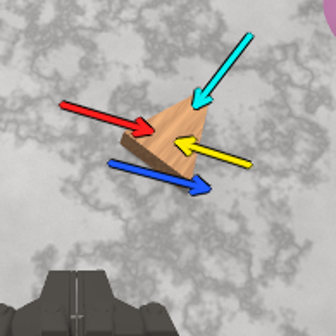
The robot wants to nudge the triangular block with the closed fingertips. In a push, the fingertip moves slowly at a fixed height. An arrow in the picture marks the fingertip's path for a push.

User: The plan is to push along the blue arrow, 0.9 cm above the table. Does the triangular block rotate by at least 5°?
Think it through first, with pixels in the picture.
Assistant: The push goes from (111, 163) to (207, 188).
In the picture, it goes mostly right.
The center of mass is at (170, 138).
The push's line passes below the center of mass.
Pushing right, below the center of mass, turns it counterclockwise.
Answer: Yes
